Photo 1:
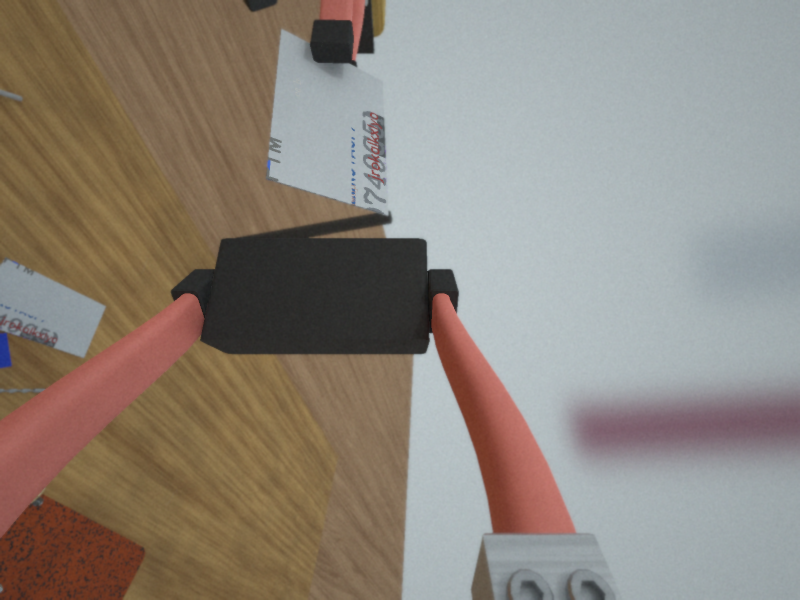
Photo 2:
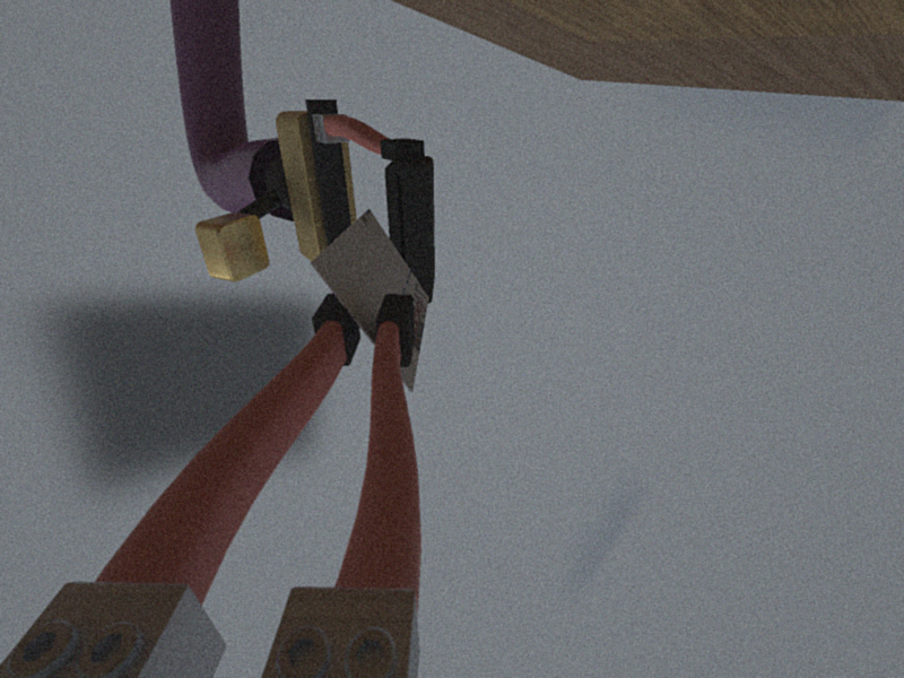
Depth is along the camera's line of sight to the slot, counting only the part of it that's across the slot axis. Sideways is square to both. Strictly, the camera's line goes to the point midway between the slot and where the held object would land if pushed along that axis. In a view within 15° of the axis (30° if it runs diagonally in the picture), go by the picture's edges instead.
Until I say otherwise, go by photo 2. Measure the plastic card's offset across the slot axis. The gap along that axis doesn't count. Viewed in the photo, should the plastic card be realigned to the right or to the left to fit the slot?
Left
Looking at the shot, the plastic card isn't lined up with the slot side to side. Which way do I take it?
Left
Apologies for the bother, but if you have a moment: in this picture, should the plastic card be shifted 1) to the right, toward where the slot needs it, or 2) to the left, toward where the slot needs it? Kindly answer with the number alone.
2
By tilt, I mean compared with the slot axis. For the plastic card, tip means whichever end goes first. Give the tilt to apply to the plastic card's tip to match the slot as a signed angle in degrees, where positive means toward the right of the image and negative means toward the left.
-2°
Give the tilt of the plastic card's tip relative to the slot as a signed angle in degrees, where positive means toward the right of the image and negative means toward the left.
+2°
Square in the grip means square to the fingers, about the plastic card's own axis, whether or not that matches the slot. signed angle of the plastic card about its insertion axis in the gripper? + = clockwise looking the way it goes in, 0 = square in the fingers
-31°
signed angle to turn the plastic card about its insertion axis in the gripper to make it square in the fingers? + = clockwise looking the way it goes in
+31°
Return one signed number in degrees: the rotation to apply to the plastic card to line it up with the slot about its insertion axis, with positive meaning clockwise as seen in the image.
31
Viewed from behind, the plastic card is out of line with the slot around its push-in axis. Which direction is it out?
Counterclockwise
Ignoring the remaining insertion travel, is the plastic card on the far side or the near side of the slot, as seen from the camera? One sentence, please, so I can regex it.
It is on the far side.
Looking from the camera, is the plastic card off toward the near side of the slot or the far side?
Far side
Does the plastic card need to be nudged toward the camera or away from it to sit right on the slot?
Toward it
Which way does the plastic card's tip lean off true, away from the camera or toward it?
Away
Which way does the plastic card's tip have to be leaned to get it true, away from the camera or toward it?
Toward
